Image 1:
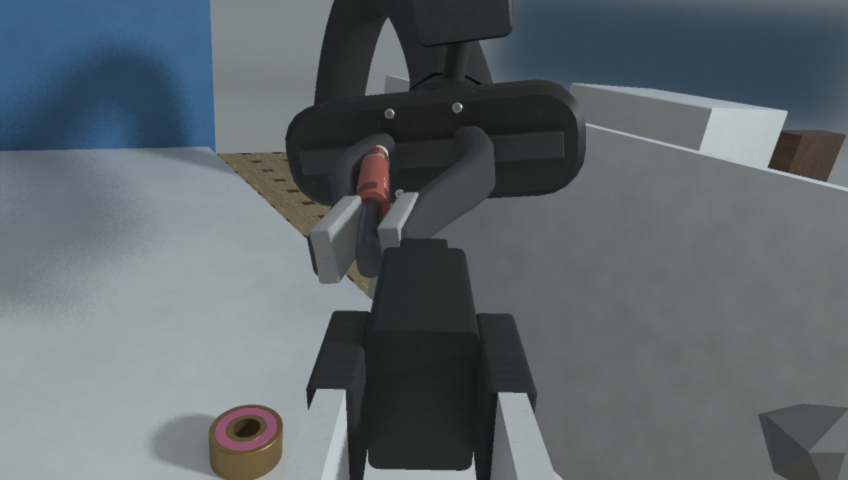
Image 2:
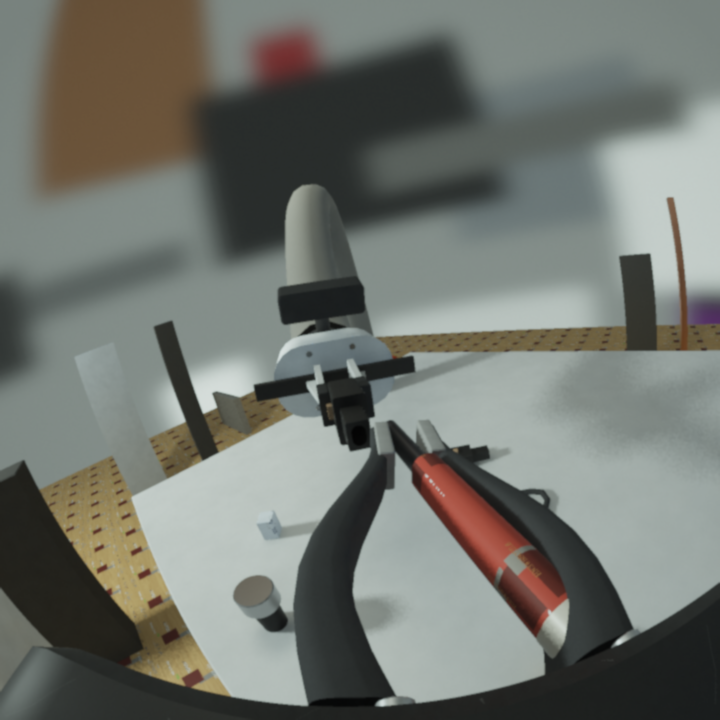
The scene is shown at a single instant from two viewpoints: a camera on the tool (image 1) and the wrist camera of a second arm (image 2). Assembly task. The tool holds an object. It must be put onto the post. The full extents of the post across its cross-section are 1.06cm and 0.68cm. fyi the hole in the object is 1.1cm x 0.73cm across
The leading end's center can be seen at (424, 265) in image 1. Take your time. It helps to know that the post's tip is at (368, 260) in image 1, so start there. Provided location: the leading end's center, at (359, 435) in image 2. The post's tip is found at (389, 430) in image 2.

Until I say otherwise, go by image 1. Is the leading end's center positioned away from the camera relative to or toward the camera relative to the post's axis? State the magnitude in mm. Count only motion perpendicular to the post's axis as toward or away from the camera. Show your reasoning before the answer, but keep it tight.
Image 1: leading end at (424, 265), post at (368, 260)
Image 2: leading end at (359, 435), post at (389, 430)
Let g be the gap along the axis, d the offset away from image 1's camera, and s the offset to the right in image 1
s ≈ 14.4 mm
In image 1 it looks 0.4 mm out along the axis: 0.4 g + 0.91 d - 0.12 s = 0.4
In image 2 it looks 7.5 mm out along the axis: 0.5 g - 0.73 d + 0.47 s = 7.5
Solving: g = 3.0 mm, d = 1.0 mm
=> 1.0 mm away
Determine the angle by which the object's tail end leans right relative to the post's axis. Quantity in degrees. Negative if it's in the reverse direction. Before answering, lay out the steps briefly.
Leading end at (424, 265)
50 mm back along its center line: (421, 386)
If it were straight, that would be at (444, 384)
The difference has a component of 23.2 px left
At about 5.82 px/mm, that's 23.2 / 5.82 = 4.0 mm
Its tail end leans asin(4.0 / 50) = 5° that way, so its leading end points right
=> -5
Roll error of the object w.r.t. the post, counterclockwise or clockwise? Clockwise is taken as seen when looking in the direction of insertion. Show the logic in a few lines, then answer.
Across its leading end, its midline runs from (401, 265) to (446, 266)
Matched to the post, that would run from (401, 267) to (446, 263)
So it's rolled about 7° clockwise
=> Clockwise
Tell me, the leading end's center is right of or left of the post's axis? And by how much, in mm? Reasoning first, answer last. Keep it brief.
Leading end at (424, 265), post at (368, 260)
Gap along the axis ≈ 3.1 mm
Pushed straight on, it lands at (423, 261)
Its miss has a component of 54.1 px right
Scale that way ≈ 3.75 px/mm
Offset = 54.1 / 3.75 = 14.4 mm
=> 14.4 mm right
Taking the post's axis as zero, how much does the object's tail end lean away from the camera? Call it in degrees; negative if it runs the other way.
0
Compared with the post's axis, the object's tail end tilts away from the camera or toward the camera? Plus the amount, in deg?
0 deg
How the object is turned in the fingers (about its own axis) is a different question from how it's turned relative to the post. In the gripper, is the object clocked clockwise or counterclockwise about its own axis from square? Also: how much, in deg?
0 deg
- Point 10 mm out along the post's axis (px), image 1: (367, 276)
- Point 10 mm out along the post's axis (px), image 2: (383, 422)
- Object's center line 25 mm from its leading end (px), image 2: (351, 417)
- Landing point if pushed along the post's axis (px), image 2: (360, 438)
